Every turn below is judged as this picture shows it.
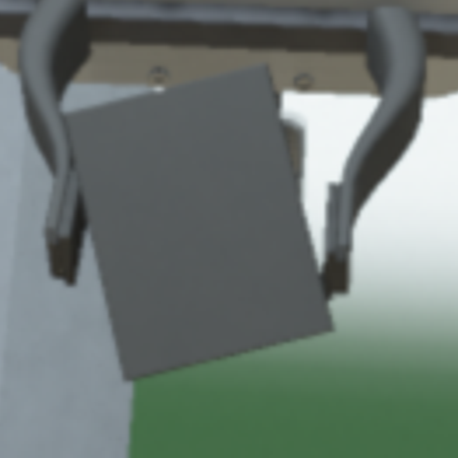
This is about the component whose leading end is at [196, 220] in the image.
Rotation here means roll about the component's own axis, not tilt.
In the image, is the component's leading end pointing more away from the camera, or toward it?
Toward
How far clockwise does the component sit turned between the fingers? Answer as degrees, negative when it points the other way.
-17
